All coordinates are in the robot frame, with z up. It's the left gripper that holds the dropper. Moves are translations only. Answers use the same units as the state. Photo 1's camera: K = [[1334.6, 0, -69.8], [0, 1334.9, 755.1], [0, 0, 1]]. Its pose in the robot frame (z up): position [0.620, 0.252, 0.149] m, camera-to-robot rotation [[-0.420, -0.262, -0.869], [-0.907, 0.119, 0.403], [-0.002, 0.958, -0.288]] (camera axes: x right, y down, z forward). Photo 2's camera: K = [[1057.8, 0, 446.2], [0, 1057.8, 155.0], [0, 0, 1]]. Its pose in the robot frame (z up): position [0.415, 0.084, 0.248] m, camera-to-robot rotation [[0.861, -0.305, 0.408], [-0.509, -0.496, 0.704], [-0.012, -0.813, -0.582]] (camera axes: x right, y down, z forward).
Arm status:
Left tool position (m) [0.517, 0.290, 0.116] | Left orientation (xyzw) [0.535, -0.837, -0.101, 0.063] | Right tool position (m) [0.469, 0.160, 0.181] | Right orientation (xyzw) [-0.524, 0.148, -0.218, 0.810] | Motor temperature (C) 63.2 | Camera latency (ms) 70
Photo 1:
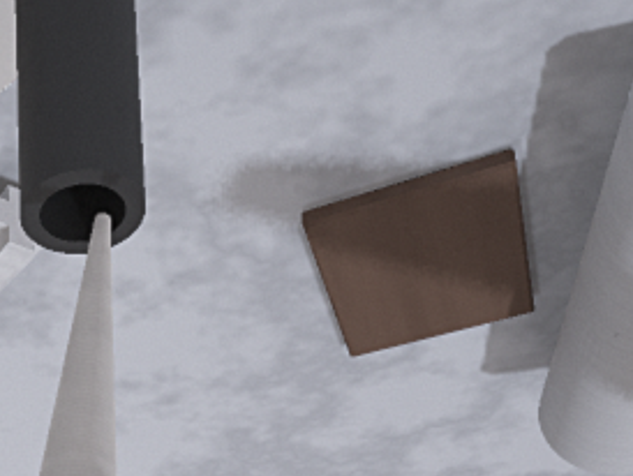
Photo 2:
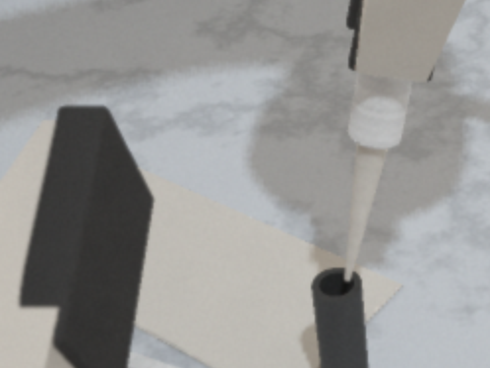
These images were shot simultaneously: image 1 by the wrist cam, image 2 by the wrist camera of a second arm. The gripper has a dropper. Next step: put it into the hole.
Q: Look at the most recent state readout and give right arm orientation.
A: [-0.524, 0.148, -0.218, 0.810]
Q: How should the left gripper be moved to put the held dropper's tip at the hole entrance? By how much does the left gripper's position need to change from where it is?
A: [-0.002, 0.003, -0.003]
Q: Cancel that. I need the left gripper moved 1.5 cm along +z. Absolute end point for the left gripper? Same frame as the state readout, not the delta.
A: [0.517, 0.290, 0.131]
